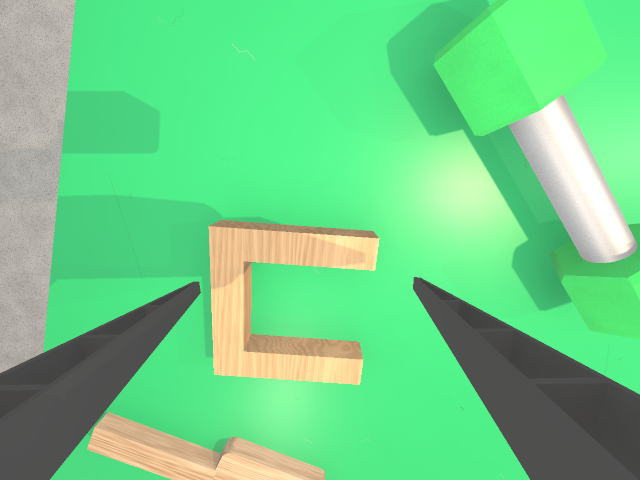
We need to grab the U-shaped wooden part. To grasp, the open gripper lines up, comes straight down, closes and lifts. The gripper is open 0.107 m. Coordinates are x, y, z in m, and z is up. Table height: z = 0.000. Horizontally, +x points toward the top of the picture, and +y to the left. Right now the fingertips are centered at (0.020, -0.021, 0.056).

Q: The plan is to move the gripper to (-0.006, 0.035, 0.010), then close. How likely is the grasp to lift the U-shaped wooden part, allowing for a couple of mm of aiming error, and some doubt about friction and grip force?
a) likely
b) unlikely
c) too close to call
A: a

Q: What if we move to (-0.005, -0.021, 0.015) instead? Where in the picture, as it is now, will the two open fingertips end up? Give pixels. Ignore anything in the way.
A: (230, 295) and (390, 292)

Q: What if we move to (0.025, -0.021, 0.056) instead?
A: (198, 277) and (414, 273)

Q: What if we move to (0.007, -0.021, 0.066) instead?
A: (193, 321) and (418, 317)

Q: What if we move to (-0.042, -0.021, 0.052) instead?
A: (215, 384) and (401, 381)

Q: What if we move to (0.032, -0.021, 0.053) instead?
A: (199, 263) and (413, 258)

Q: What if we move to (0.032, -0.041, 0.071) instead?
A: (227, 278) and (474, 273)
